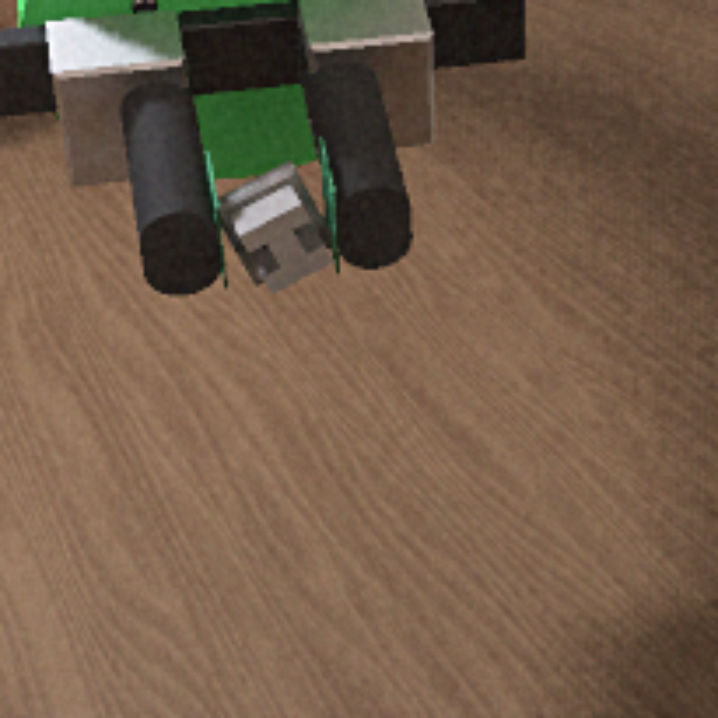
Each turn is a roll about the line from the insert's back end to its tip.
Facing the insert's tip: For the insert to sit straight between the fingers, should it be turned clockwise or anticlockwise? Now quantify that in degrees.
21° clockwise
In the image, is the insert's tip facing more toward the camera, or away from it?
Toward
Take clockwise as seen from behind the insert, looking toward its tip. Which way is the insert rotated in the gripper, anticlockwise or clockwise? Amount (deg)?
21° clockwise
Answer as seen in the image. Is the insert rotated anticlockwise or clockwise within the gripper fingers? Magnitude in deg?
21° anticlockwise
